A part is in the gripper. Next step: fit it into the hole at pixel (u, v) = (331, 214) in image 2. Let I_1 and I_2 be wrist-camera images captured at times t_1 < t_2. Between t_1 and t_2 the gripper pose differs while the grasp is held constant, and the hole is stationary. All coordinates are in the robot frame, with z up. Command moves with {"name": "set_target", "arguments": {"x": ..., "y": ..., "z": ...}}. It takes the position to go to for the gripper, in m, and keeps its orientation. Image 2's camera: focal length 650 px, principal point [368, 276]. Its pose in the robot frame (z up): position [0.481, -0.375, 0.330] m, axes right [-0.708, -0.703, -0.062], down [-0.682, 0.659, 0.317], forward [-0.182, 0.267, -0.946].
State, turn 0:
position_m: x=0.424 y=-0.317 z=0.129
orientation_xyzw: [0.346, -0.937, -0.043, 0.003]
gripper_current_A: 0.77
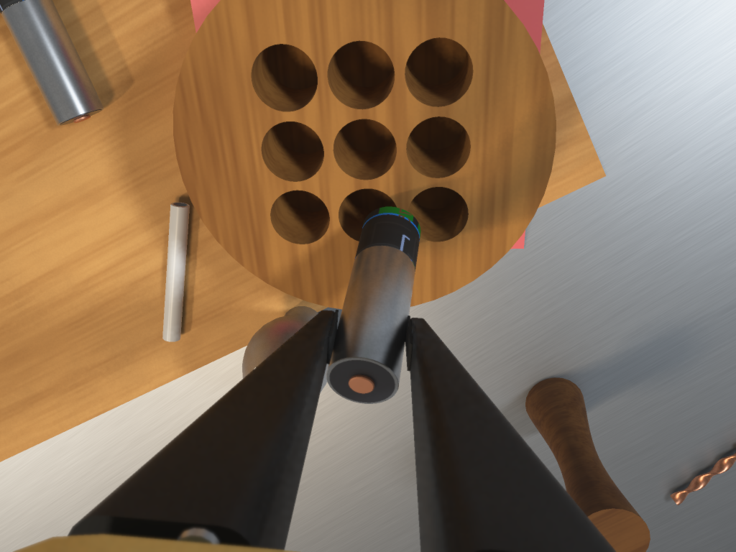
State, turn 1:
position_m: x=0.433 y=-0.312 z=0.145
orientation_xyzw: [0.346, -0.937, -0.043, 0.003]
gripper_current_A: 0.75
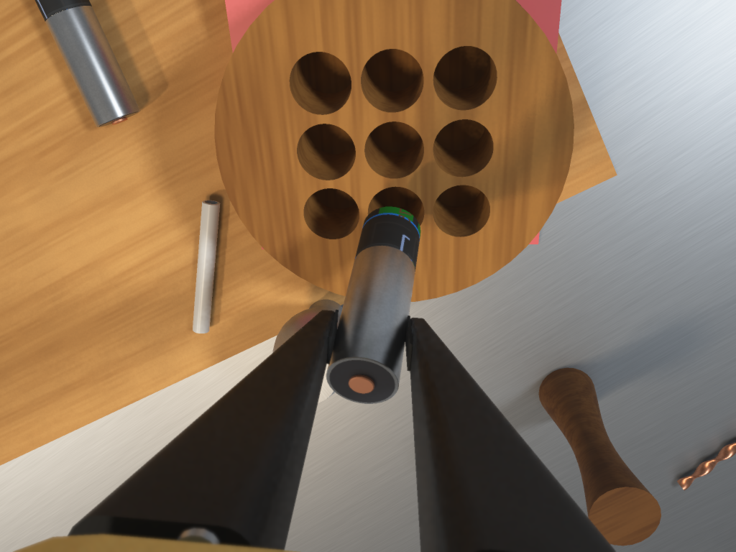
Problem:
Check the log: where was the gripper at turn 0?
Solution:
x=0.424 y=-0.317 z=0.129

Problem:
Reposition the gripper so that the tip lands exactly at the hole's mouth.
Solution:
{"name": "set_target", "arguments": {"x": 0.451, "y": -0.296, "z": 0.126}}
